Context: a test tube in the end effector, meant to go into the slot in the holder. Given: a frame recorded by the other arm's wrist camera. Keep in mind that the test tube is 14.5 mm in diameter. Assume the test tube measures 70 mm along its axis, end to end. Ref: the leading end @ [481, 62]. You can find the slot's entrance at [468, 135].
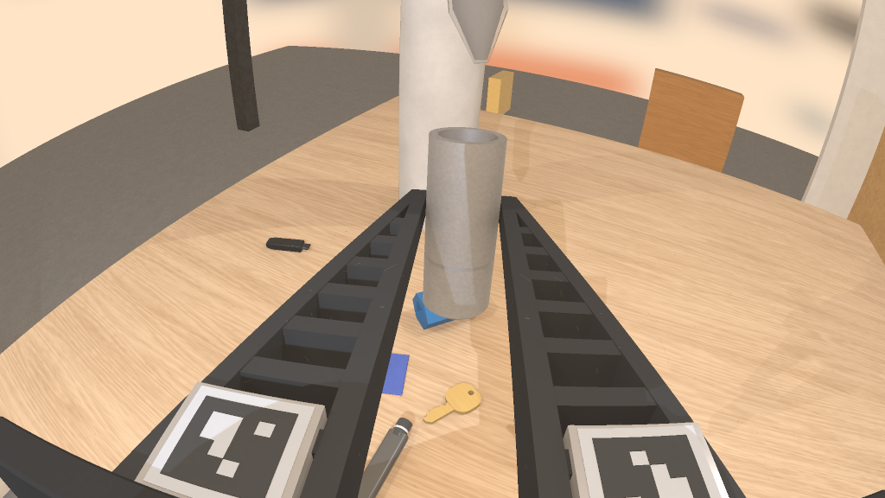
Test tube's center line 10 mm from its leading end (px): [479, 23]
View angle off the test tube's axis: 87.4 degrees
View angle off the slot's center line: 77.8 degrees
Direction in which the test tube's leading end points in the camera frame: [0.06, 0.89, 0.44]
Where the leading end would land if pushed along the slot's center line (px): [476, 133]

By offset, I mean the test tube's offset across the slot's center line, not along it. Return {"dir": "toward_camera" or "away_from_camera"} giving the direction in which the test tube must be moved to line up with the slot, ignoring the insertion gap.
{"dir": "toward_camera"}
